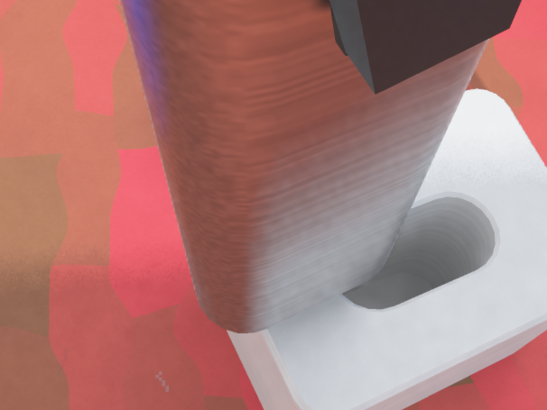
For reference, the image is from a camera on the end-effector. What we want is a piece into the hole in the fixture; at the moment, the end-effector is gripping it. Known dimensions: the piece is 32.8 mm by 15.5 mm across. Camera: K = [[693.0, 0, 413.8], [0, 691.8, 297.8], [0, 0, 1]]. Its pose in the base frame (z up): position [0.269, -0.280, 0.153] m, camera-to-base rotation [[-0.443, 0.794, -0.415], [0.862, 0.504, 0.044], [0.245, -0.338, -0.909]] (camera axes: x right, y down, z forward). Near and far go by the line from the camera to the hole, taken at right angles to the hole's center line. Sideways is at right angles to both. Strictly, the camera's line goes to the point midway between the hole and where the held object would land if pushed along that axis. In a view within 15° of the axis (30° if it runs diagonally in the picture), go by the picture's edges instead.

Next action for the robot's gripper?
Swing the piece's rear end 2 degrees to the far side, pivoting on its tip. Twist it 2 degrees clockwise, as seen from its rear end. Move the piece 17.8 mm right and 15.0 mm to the far side. Then push it straight in.
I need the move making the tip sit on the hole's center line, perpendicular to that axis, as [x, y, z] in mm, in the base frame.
[-17.1, 15.8, 0.0]
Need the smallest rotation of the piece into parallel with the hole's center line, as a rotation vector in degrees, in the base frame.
[-1, -2, 0]
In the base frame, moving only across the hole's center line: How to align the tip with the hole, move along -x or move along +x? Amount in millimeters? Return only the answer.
-x, 17.1 mm
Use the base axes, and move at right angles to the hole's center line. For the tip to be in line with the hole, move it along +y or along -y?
+y
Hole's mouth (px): (417, 249)
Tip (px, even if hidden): (295, 266)
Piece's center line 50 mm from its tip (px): (321, 79)
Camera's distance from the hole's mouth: 12.6 cm
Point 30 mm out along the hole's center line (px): (469, 164)
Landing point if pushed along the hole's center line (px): (292, 278)
